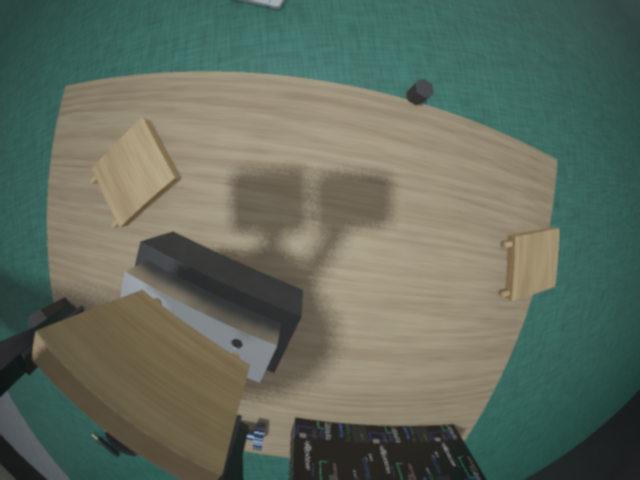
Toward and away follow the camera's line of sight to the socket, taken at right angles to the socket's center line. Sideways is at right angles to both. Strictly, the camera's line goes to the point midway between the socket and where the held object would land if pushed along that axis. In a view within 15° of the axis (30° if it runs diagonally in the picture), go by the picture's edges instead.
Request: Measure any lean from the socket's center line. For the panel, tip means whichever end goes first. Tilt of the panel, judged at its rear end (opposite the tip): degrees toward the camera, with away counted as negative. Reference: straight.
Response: 9°

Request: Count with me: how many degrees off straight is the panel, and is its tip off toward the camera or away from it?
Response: 9 degrees, away from the camera.

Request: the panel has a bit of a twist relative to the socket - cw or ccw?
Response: cw

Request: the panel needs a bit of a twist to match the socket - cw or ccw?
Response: ccw

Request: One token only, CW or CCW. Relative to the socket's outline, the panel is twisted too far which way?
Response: CW

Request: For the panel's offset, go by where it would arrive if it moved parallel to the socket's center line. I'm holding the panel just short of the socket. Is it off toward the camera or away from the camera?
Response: It's off toward the camera.
